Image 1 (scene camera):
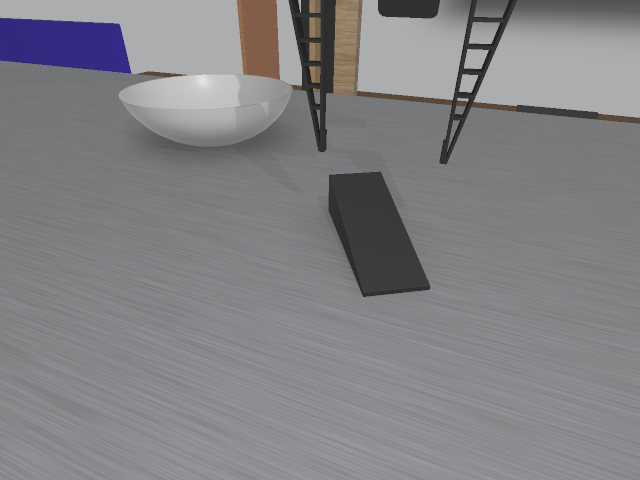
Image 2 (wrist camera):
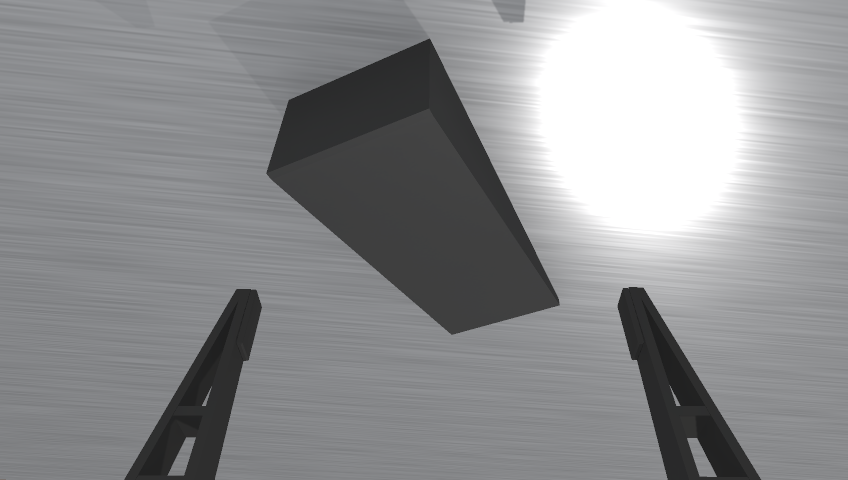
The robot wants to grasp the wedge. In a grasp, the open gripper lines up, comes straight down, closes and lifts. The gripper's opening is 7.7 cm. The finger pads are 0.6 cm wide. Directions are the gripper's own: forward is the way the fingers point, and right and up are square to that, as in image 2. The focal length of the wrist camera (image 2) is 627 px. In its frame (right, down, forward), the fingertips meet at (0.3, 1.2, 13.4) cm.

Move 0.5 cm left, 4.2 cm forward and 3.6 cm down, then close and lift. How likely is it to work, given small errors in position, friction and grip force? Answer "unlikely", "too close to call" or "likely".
unlikely

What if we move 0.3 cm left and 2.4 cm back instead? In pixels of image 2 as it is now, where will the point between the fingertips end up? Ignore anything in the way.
(423, 396)

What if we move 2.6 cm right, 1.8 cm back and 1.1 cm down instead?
(567, 398)

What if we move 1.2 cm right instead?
(494, 297)

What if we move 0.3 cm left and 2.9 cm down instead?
(424, 373)
